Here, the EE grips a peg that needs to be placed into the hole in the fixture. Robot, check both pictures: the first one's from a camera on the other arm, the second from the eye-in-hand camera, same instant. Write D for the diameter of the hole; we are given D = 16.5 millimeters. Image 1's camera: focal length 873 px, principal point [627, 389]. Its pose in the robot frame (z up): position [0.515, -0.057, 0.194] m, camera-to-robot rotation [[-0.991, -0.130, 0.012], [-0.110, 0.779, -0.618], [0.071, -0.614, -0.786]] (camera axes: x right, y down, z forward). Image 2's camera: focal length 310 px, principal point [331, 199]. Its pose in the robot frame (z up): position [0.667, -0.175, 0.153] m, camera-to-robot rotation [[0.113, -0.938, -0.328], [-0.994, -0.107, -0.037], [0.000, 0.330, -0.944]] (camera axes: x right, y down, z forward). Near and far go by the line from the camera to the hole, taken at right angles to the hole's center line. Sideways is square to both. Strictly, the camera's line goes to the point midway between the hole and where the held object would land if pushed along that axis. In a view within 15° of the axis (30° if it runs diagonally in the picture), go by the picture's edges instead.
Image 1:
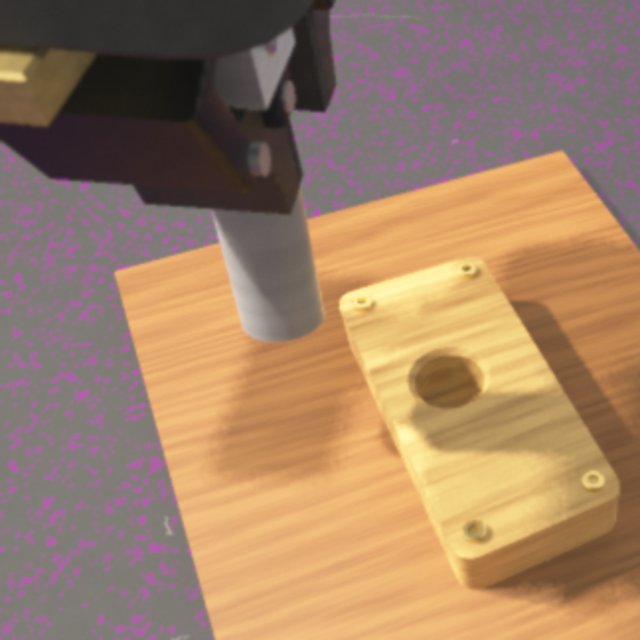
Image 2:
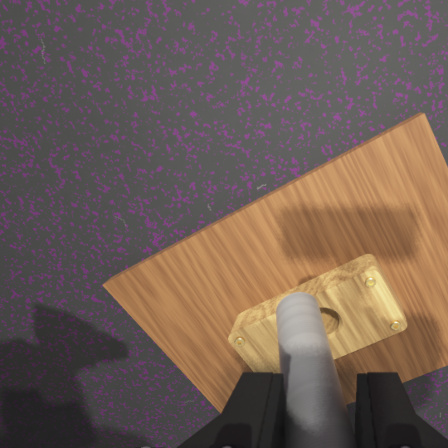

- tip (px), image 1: [283, 318]
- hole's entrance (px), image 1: [449, 377]
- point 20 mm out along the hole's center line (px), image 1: [441, 320]
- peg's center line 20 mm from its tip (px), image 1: [264, 232]
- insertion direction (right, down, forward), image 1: [-0.07, 0.61, 0.79]
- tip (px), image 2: [297, 310]
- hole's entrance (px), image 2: [322, 323]
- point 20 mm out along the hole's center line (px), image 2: [321, 356]
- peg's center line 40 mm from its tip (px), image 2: [315, 413]
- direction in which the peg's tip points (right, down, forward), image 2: [-0.21, -0.32, 0.92]
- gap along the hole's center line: 27.6 mm
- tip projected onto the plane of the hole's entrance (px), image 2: [304, 270]
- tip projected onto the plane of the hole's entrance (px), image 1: [312, 399]
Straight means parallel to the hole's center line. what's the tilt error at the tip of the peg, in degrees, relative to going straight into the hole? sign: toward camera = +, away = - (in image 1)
+12°
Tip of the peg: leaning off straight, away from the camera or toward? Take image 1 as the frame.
Toward
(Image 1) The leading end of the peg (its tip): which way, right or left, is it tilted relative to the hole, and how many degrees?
Left, 4°
